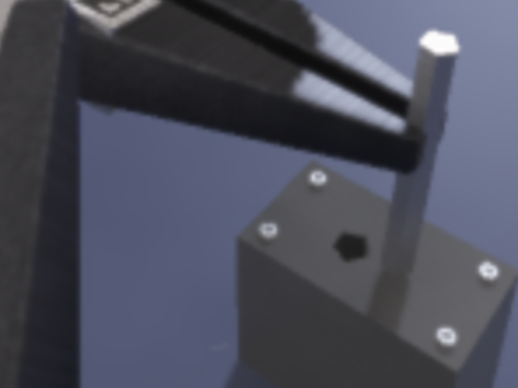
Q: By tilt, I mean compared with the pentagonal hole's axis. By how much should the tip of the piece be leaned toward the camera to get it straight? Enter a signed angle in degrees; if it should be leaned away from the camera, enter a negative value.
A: -6°
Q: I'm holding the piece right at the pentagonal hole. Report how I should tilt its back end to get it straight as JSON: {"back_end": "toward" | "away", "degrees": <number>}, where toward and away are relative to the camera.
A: {"back_end": "toward", "degrees": 6}
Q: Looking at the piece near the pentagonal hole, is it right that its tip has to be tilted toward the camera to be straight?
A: No
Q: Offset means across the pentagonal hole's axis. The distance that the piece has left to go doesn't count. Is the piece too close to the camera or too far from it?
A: Too close
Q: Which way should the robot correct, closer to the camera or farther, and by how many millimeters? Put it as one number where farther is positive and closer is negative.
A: +4 mm
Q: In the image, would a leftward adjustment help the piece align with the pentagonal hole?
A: Yes
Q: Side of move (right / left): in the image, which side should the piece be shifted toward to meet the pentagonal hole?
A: Left
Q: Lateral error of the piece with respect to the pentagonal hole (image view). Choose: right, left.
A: Right
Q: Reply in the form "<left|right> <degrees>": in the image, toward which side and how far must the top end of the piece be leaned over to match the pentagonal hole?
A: left 3
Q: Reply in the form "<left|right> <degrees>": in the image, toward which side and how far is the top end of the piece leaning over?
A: right 3
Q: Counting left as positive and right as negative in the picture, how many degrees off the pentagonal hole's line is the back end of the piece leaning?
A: -3°
